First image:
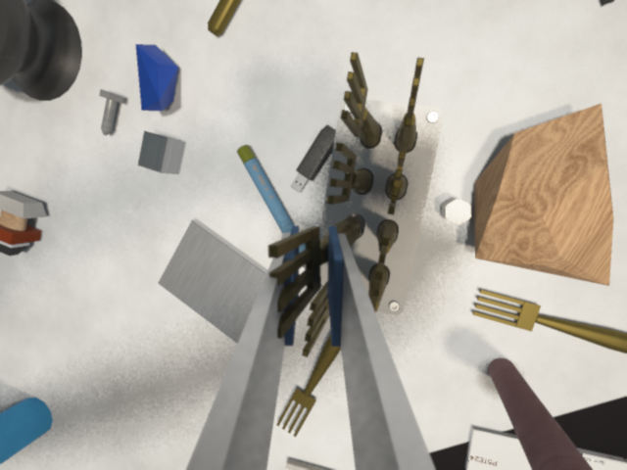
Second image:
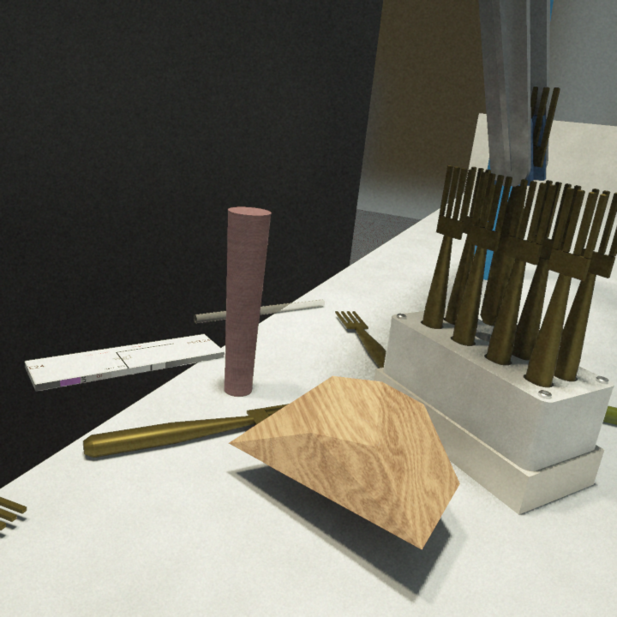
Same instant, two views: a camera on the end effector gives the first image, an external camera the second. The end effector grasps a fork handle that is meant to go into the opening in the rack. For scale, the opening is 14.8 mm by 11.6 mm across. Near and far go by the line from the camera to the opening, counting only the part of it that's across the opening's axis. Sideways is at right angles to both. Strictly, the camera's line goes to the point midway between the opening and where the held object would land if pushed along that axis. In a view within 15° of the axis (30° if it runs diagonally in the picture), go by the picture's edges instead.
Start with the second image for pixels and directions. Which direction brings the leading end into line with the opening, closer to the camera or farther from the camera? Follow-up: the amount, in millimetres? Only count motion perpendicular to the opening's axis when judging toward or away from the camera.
0 mm
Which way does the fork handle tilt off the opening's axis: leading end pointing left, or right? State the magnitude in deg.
0 degrees
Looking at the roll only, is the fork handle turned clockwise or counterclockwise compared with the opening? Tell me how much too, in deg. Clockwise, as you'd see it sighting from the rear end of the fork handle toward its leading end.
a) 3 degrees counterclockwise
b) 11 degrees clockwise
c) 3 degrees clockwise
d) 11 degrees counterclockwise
d
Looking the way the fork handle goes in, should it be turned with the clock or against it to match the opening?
With it
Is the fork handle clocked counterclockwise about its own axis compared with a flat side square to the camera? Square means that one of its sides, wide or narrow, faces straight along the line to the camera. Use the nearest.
No
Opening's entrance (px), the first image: (354, 226)
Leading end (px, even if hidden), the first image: (353, 227)
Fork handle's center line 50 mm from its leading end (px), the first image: (338, 239)
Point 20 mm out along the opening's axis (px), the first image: (350, 230)
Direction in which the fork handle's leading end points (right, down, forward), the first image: [0.23, -0.12, 0.97]
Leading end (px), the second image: (489, 323)
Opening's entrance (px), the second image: (486, 337)
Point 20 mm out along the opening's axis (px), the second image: (493, 304)
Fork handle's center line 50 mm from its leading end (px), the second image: (508, 237)
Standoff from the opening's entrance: 8 mm
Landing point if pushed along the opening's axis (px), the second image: (486, 337)
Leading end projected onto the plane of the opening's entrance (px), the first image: (354, 225)
